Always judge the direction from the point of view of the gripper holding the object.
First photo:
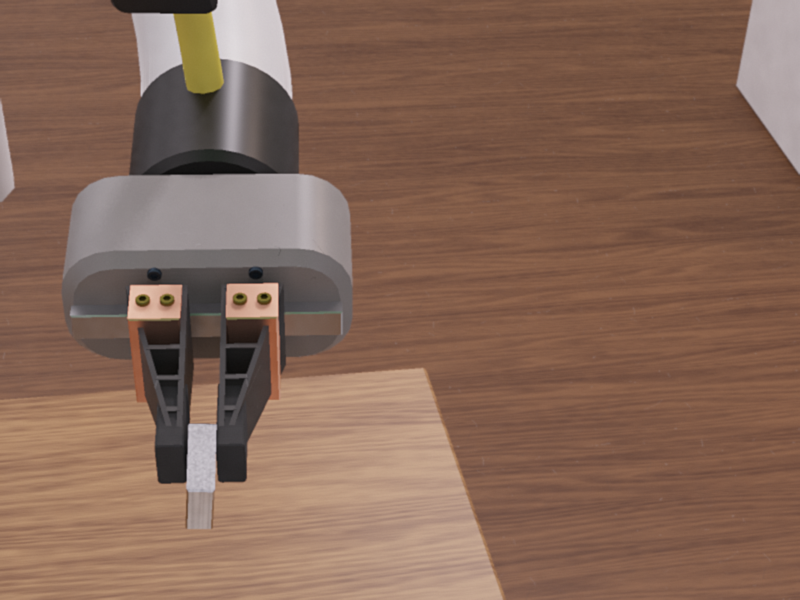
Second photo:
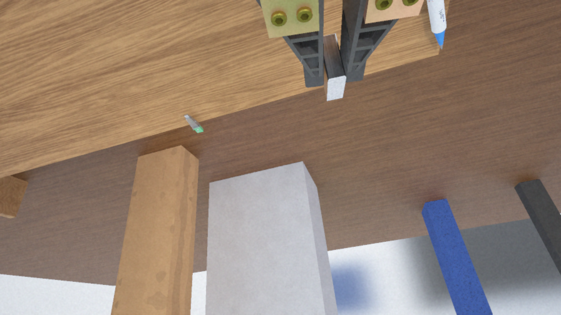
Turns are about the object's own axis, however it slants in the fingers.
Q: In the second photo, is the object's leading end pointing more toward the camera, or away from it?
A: away
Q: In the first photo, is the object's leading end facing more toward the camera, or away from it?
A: toward
